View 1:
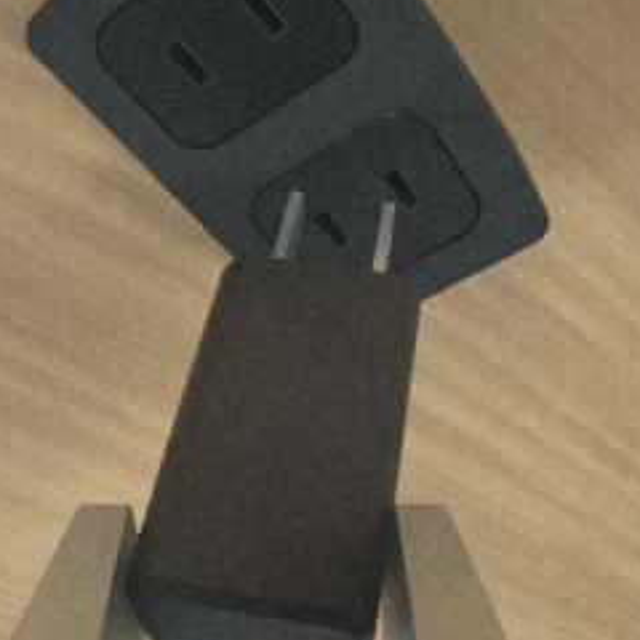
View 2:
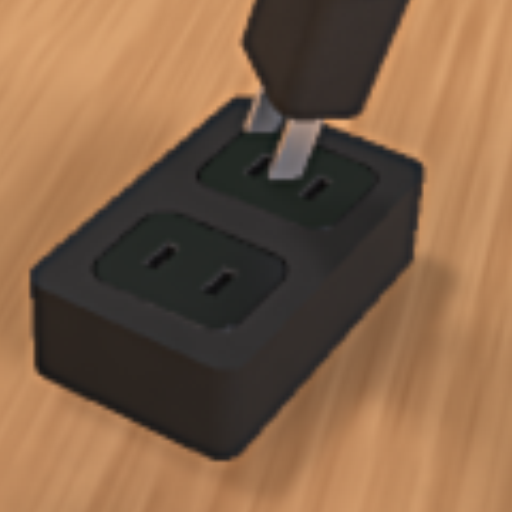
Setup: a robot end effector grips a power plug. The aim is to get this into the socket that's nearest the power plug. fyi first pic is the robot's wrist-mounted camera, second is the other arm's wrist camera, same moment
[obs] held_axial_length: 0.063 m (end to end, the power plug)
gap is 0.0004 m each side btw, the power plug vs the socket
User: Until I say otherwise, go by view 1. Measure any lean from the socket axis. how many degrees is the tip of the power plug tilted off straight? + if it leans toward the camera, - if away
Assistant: +8°
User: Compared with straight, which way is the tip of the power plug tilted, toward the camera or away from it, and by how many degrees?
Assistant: Toward the camera, 8°
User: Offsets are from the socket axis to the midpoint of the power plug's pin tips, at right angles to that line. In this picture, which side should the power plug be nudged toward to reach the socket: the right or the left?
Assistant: It should be nudged toward the right.
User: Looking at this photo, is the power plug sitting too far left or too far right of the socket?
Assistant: It's sitting too far left.
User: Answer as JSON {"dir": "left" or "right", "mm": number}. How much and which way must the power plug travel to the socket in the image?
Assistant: {"dir": "right", "mm": 3.4}
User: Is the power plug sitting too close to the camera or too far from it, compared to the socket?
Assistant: Too close
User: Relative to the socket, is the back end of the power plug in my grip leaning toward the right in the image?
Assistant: No
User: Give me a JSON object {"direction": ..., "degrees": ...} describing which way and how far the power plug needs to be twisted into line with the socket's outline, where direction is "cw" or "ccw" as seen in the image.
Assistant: {"direction": "ccw", "degrees": 36}
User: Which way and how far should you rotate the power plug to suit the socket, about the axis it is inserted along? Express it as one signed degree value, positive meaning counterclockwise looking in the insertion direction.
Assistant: +36°
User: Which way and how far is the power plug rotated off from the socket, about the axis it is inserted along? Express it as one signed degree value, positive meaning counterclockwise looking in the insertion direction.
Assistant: -36°
